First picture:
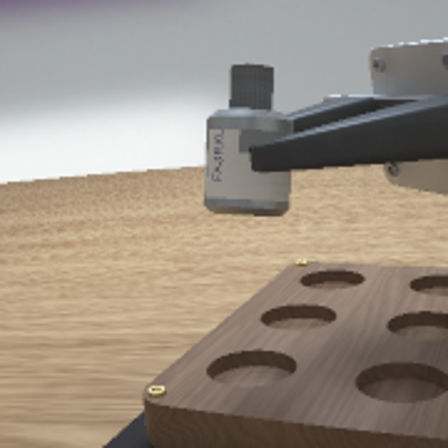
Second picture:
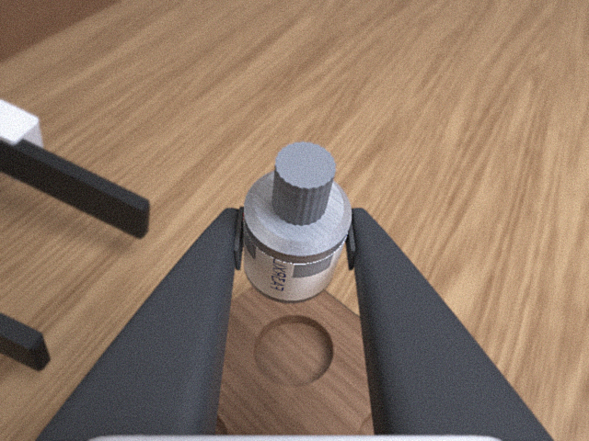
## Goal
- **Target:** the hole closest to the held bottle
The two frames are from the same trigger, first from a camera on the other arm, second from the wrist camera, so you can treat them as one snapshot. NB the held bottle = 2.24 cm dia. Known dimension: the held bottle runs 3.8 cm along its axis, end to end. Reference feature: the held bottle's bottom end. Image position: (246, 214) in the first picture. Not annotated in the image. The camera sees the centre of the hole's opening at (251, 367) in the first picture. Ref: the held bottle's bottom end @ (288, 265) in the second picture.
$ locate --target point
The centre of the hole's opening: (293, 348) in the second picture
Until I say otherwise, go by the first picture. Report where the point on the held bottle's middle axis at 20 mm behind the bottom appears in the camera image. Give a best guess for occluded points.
(249, 137)
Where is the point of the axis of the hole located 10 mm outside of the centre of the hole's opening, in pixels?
(249, 333)
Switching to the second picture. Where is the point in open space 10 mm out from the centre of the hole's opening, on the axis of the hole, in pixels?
(292, 331)
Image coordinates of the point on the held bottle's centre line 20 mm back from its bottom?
(296, 220)
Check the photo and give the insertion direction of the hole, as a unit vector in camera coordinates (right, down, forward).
[0.02, 0.70, 0.71]
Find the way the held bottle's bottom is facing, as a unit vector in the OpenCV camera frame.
[-0.09, 0.56, 0.82]
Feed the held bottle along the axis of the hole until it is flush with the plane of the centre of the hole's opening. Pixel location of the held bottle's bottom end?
(292, 352)
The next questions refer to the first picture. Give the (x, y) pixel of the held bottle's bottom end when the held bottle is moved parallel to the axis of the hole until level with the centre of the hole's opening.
(256, 366)
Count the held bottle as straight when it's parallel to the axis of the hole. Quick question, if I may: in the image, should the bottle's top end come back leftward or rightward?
It should come back 7.2° leftward.
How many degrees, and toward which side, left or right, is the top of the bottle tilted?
7.2 degrees, right
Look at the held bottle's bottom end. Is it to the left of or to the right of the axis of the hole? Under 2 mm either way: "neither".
neither
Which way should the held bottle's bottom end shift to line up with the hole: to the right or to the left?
left
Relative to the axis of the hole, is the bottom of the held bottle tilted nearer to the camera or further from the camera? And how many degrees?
10.0 degrees nearer
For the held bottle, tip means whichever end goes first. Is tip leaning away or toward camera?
toward
